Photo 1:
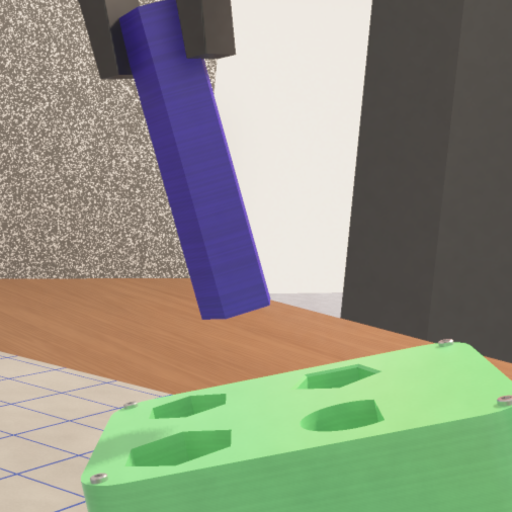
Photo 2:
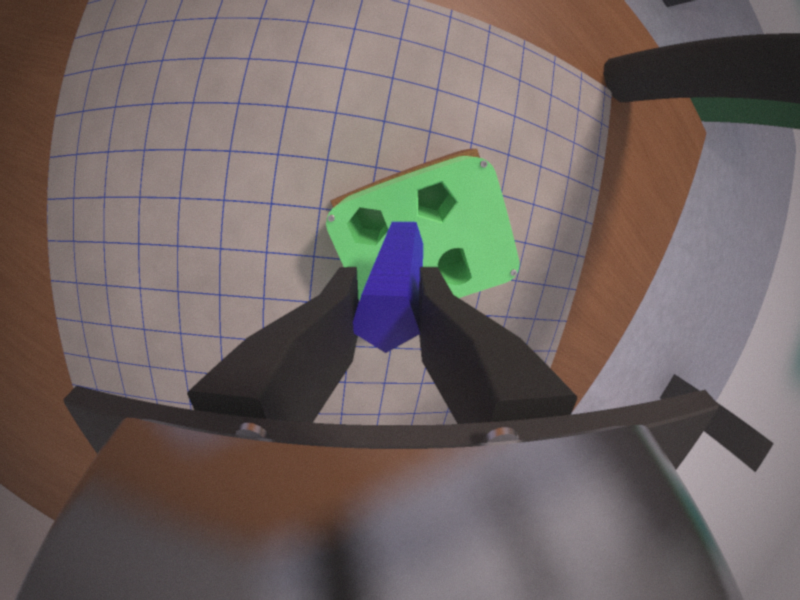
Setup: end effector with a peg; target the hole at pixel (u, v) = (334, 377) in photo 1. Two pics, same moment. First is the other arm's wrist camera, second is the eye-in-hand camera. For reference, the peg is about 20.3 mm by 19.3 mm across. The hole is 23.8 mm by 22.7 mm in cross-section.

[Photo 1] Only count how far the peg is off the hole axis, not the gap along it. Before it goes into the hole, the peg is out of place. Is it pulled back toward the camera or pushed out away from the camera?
Pulled back

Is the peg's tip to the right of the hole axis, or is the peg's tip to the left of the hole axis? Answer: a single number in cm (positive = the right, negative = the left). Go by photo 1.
-2.18

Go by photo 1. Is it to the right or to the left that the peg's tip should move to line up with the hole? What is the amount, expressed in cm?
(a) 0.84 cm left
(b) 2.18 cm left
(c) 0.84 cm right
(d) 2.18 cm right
d

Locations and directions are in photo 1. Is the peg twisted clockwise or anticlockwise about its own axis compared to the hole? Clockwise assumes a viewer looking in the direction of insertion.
Clockwise

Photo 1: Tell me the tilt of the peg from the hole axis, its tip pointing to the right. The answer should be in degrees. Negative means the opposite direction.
3

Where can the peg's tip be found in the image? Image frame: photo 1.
[239, 309]

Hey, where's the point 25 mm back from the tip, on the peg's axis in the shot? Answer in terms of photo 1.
[214, 221]

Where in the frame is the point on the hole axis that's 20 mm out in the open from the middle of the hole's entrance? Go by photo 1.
[320, 308]

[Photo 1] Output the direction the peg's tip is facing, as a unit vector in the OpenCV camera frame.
[0.27, 0.96, 0.08]

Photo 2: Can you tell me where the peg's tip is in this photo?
[404, 237]

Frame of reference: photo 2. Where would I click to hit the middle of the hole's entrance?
[435, 202]

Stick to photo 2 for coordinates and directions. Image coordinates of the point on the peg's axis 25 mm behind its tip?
[400, 253]

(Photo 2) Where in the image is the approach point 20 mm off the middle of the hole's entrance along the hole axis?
[438, 208]

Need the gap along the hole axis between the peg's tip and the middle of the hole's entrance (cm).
2.53

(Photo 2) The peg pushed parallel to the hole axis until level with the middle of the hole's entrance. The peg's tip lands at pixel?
[404, 226]

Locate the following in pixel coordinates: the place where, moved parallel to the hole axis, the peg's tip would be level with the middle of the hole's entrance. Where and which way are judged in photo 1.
[258, 398]

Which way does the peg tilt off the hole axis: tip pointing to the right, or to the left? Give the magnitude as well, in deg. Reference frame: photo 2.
3° right

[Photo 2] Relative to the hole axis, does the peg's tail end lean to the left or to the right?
Left
